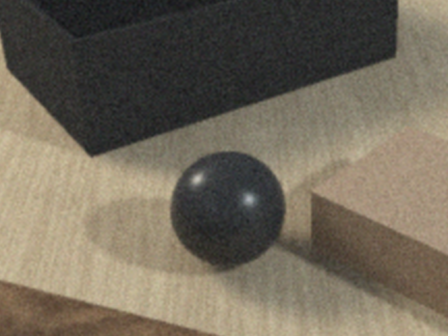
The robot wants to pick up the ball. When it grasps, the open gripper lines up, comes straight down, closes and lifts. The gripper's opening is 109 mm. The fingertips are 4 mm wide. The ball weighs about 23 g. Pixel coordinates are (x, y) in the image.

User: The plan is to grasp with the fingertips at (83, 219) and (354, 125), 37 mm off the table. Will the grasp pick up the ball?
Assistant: No
